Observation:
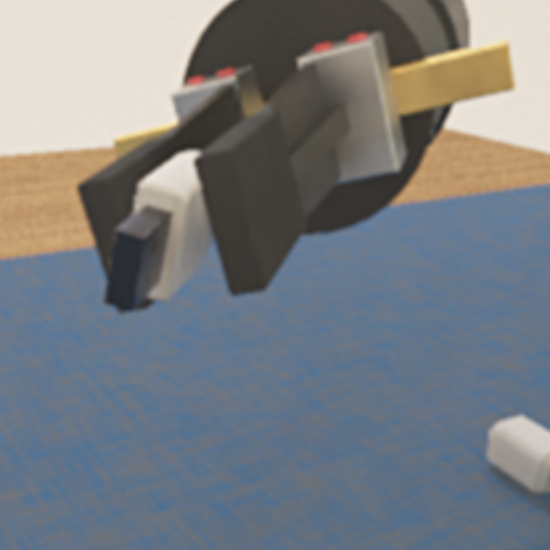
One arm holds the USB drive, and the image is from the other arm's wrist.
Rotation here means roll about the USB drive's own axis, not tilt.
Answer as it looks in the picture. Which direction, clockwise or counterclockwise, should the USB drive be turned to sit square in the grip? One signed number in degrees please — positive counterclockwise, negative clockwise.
+28

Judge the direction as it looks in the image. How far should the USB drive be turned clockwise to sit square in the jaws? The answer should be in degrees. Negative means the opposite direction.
-28

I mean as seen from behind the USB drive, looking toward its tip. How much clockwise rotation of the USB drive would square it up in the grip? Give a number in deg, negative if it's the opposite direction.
+28
